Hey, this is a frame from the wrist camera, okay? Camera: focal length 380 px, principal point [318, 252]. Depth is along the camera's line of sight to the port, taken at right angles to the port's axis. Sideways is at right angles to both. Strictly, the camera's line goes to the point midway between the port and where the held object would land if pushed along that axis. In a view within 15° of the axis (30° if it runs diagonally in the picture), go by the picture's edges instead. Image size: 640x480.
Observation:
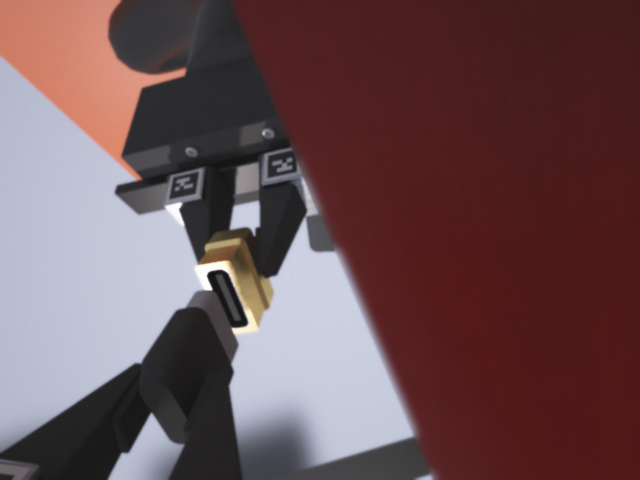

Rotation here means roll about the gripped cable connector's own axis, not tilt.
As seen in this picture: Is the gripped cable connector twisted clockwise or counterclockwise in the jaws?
counterclockwise
